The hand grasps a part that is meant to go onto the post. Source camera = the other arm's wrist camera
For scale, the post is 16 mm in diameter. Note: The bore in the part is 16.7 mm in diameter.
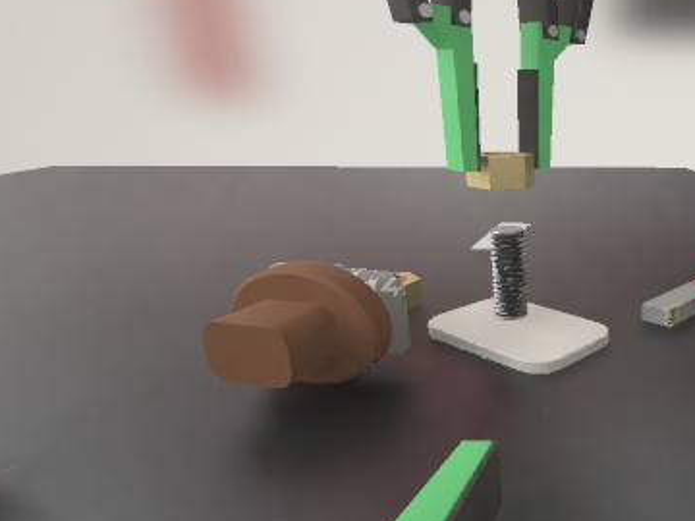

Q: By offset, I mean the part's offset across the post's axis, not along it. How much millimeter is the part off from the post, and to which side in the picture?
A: 1.7 mm to the left
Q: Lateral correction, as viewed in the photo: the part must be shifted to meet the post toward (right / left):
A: Right
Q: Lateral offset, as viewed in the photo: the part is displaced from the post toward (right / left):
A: Left
